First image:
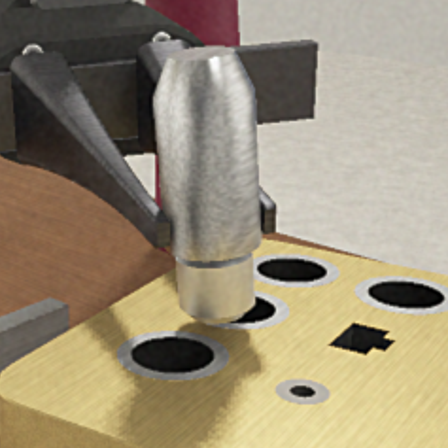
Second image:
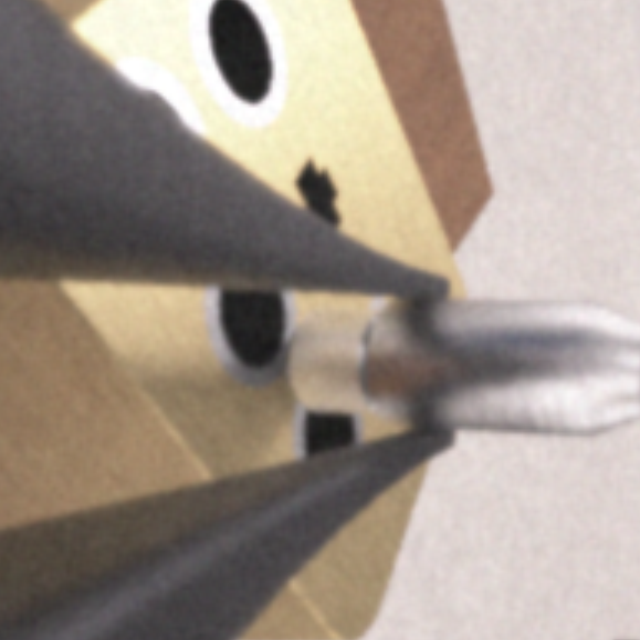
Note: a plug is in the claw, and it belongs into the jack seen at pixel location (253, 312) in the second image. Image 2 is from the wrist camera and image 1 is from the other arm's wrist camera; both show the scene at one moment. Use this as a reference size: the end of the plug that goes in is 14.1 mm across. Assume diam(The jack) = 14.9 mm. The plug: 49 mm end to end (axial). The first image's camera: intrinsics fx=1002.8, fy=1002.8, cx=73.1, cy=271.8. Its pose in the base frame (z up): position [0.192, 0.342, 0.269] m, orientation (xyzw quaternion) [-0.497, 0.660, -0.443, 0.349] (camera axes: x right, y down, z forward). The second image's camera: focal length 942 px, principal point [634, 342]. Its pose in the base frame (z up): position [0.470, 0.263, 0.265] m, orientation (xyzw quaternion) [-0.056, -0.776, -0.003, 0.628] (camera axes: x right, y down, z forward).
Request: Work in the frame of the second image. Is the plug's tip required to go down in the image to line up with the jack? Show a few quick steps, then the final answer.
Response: Leading end at [305, 359], jack at [253, 312]
Gap along the axis ≈ 2.8 mm
Pushed straight in, it lands at [287, 360]
Its miss has a component of 50.6 px down in the image
Scale that way ≈ 7.41 px/mm
Offset = 50.6 / 7.41 = 6.8 mm
Answer: No
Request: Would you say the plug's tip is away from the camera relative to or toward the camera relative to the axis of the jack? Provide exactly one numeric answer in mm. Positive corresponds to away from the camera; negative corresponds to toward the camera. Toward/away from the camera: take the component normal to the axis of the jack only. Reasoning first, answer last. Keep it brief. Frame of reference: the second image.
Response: The second image: leading end at [305, 359], jack at [253, 312]
The first image: leading end at [217, 312], jack at [237, 308]
Let g be the gap along the axis, d the offset away from the second image's camera, and s the offset downward in the second image
s ≈ 6.8 mm
In the second image it looks 6.0 mm out along the axis: 0.83 g + 0.56 d - 0.02 s = 6.0
In the first image it looks -0.9 mm out along the axis: 0.92 g - 0.37 d - 0.15 s = -0.9
Solving: g = 2.8 mm, d = 6.7 mm
Answer: +6.7
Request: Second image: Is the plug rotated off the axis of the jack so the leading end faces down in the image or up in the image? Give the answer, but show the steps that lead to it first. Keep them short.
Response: Leading end at [305, 359]
30 mm back along its center line: [510, 366]
If it were straight, that would be at [510, 345]
The difference has a component of 21.0 px down in the image
At about 7.61 px/mm, that's 21.0 / 7.61 = 2.8 mm
Its tail end leans asin(2.8 / 30) = 5° that way, so its leading end points up in the image
Answer: Up
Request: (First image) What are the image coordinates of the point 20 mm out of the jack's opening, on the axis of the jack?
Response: [241, 211]
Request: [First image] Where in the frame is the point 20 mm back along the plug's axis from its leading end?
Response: [211, 212]
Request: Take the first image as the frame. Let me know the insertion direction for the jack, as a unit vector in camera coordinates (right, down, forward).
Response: [0.02, 0.93, 0.36]
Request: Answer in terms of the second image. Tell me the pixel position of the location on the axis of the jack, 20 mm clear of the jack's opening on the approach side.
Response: [393, 300]
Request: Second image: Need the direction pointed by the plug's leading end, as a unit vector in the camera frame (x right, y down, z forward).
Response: [-0.98, -0.03, 0.21]
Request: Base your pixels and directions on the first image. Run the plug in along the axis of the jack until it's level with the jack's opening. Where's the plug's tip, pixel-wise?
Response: [216, 325]
